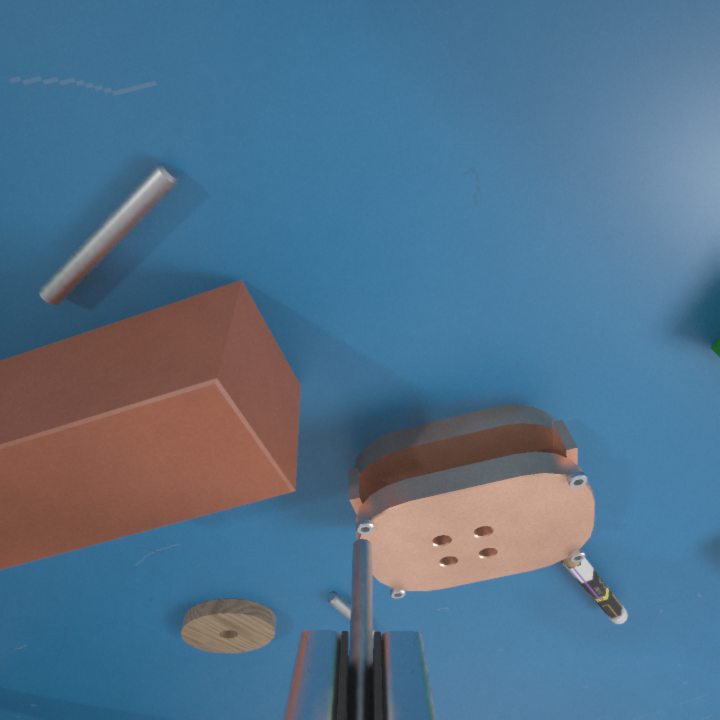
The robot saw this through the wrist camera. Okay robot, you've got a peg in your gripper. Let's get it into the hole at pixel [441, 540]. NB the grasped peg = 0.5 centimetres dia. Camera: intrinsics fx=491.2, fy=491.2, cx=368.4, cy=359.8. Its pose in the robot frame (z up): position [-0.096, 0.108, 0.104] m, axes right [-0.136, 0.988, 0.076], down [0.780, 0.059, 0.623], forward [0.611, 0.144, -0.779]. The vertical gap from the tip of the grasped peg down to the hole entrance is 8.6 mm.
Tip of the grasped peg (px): (362, 542)
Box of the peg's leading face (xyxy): [355, 538, 369, 546]
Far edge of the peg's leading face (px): (363, 546)
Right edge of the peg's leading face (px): (369, 542)
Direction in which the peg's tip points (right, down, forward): [0.00, -0.58, 0.81]
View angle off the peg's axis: 56°
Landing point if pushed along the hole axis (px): (360, 513)
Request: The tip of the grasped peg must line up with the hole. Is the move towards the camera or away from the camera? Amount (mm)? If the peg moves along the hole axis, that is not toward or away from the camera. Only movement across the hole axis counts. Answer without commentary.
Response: Away, 19.2 mm
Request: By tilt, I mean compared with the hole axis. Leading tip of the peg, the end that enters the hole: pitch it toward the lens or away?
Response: Toward the lens
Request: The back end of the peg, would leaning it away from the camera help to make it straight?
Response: Yes
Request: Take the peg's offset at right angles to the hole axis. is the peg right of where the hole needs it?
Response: no
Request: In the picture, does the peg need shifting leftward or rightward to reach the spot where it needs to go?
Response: It needs shifting rightward.
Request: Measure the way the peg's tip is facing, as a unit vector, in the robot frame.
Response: [0.04, 0.09, -1.00]
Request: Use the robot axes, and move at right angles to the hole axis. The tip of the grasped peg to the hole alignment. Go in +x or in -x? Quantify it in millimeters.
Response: +x, 12.9 mm
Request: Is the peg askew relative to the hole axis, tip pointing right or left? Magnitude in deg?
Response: Right, 4°
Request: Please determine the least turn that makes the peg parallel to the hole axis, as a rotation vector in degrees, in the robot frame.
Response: [-5, 2, 0]
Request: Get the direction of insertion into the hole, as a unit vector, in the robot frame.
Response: [0.00, 0.00, -1.00]
